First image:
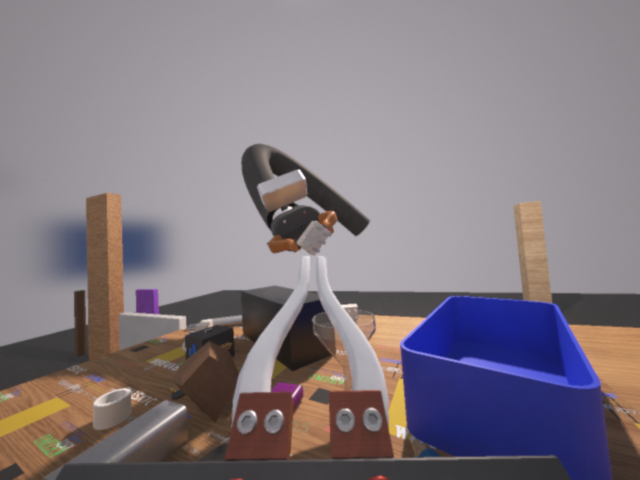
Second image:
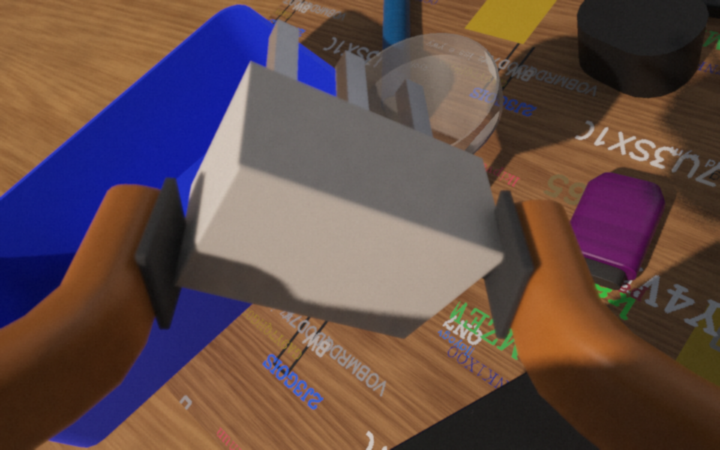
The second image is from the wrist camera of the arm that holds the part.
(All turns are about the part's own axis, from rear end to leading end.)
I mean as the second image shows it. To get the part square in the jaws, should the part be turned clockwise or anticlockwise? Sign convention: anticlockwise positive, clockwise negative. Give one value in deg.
27
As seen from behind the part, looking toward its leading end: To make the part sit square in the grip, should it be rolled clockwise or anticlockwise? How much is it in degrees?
27 degrees anticlockwise
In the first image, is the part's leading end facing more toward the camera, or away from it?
Toward
